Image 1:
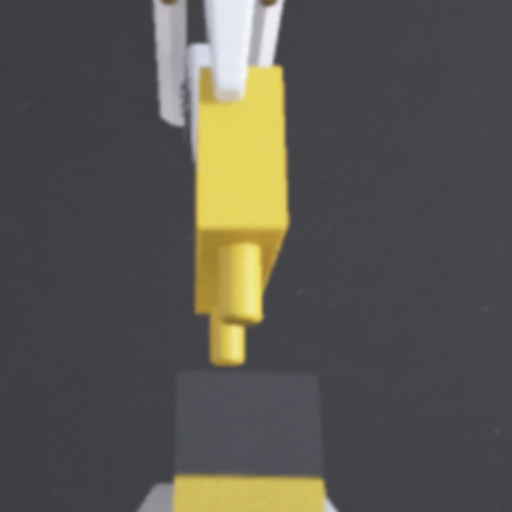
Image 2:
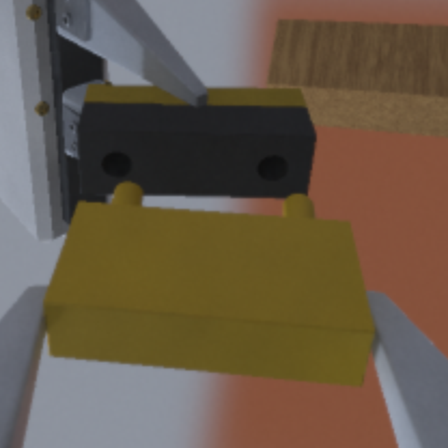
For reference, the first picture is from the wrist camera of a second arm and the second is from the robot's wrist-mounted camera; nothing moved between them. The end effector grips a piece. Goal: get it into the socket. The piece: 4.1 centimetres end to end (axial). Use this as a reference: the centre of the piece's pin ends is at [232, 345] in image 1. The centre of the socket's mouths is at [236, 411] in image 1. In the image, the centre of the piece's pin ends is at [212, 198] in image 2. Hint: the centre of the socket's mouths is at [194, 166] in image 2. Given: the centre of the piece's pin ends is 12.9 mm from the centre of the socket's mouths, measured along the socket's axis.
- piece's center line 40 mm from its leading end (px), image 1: [230, 149]
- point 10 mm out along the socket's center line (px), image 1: [236, 355]
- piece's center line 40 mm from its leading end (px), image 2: [203, 340]
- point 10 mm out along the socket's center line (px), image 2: [196, 191]
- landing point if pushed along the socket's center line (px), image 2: [209, 165]
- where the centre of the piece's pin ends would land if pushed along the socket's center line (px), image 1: [232, 415]

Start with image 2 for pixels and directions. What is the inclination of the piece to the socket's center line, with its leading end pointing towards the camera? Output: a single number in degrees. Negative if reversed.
-1

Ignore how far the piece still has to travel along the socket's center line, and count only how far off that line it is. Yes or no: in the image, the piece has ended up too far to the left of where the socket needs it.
No

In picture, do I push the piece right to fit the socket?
No

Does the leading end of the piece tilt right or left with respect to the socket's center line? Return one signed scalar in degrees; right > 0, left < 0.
5

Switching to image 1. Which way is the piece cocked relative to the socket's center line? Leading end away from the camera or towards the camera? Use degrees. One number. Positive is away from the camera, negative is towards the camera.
5

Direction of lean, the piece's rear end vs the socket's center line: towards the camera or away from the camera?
towards
